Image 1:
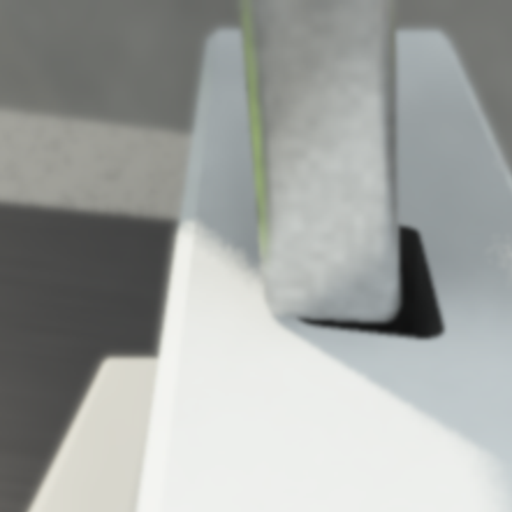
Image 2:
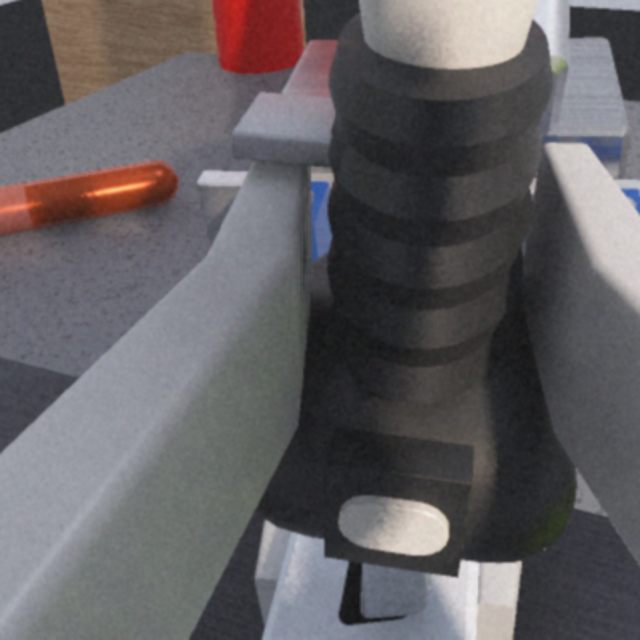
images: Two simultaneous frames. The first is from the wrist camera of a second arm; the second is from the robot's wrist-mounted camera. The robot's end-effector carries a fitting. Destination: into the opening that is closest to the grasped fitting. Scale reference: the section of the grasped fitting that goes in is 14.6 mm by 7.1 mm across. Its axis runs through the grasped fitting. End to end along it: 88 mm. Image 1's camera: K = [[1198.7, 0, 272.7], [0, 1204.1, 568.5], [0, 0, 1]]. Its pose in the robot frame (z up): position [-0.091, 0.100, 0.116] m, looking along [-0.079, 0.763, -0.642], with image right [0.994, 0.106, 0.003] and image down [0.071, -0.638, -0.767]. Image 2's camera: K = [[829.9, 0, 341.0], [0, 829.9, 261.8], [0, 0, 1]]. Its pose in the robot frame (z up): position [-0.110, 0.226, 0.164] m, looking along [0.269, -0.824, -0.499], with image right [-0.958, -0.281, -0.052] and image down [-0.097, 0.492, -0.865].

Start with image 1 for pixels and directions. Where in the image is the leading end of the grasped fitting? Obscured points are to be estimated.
(326, 269)

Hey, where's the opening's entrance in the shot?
(362, 277)

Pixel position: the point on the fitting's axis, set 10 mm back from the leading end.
(317, 87)

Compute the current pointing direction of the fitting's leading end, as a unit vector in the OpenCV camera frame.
[0.07, 0.79, 0.61]

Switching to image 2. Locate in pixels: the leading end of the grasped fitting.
(399, 568)

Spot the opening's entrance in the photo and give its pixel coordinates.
(381, 568)

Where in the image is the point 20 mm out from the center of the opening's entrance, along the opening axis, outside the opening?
(374, 442)

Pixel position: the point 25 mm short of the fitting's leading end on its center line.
(412, 406)

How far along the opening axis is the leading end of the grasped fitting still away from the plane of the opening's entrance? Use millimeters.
0 mm

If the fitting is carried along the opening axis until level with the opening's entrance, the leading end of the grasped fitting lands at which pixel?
(399, 570)

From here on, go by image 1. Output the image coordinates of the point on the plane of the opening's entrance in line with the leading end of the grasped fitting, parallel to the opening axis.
(326, 276)

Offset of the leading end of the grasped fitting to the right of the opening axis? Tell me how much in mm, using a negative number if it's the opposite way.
-2

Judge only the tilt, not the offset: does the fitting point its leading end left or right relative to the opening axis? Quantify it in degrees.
5° right

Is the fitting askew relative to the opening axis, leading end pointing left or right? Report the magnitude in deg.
5° right

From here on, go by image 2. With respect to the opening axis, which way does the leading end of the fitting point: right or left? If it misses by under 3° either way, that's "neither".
Left

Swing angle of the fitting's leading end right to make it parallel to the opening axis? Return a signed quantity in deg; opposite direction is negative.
4
